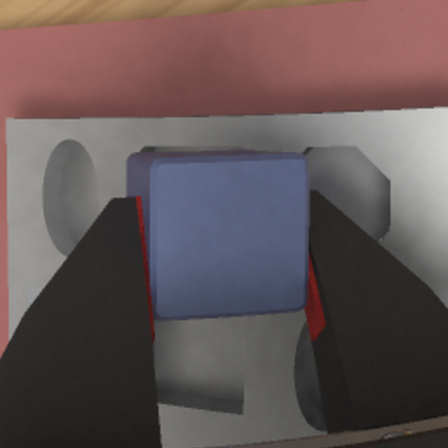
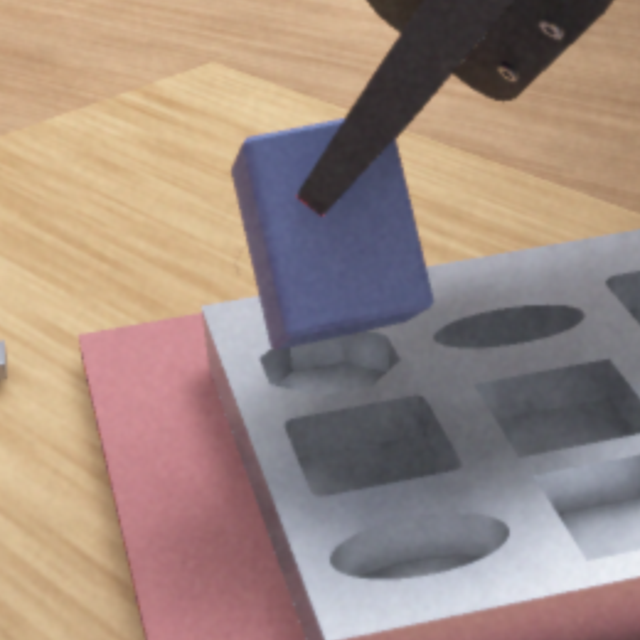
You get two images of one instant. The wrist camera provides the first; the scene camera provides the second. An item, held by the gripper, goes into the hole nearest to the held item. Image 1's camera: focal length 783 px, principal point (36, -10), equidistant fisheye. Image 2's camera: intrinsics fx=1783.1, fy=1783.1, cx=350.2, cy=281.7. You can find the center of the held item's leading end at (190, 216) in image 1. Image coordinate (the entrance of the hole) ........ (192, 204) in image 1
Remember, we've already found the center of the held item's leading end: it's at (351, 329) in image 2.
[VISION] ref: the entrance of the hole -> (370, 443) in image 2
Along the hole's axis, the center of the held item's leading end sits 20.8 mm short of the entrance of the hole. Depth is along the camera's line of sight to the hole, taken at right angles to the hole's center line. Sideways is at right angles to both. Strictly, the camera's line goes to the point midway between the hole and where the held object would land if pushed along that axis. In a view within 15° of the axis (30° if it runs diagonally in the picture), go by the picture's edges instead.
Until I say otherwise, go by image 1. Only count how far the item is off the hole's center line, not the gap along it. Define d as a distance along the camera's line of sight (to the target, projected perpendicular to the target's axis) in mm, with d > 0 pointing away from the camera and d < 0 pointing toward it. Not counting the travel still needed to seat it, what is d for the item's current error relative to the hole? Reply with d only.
-8
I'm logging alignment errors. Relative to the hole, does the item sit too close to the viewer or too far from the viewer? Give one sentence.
It sits too close to the viewer.
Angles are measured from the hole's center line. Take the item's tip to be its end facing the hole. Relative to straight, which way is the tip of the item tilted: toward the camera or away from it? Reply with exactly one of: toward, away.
away
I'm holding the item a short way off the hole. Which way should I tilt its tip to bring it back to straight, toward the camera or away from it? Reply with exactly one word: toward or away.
toward
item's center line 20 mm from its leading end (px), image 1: (210, 226)
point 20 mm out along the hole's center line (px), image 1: (159, 215)
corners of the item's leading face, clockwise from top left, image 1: (130, 157), (248, 153), (248, 272), (130, 277)
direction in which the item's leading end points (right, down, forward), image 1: [0.00, 0.18, 0.98]
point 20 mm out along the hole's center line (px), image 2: (363, 352)
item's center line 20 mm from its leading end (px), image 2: (327, 227)
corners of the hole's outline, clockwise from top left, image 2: (281, 420), (422, 393), (465, 468), (313, 498)
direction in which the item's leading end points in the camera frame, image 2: [0.22, 0.97, -0.09]
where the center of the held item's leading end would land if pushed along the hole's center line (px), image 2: (358, 423)
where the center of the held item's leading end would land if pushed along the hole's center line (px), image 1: (222, 203)
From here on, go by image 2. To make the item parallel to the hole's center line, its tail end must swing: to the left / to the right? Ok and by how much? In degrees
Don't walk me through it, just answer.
8 degrees right
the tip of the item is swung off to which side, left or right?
right
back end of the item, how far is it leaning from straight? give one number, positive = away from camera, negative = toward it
+32°
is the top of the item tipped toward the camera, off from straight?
no
